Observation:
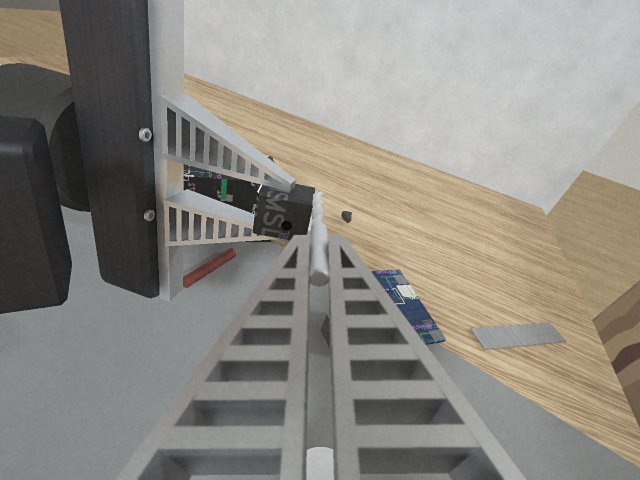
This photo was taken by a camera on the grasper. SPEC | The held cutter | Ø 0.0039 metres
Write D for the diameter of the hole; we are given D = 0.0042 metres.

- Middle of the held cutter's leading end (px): (318, 194)
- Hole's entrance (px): (286, 225)
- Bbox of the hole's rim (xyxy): [281, 220, 292, 230]
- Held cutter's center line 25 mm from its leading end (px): (318, 222)
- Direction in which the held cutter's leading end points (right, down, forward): [-0.01, -0.42, 0.91]
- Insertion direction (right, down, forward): [0.02, -0.48, 0.87]
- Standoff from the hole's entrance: 9 mm
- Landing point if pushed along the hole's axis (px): (319, 185)
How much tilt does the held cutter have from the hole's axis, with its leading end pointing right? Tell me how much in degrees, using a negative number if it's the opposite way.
-1
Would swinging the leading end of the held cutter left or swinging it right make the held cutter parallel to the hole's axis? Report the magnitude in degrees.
Right, 1°
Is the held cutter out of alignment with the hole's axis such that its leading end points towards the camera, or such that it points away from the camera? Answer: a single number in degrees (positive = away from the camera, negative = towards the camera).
4
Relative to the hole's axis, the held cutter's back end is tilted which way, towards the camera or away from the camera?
Towards
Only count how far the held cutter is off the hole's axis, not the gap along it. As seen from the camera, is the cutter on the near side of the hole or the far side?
near
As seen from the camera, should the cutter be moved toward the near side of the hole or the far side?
far
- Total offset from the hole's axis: 20 mm
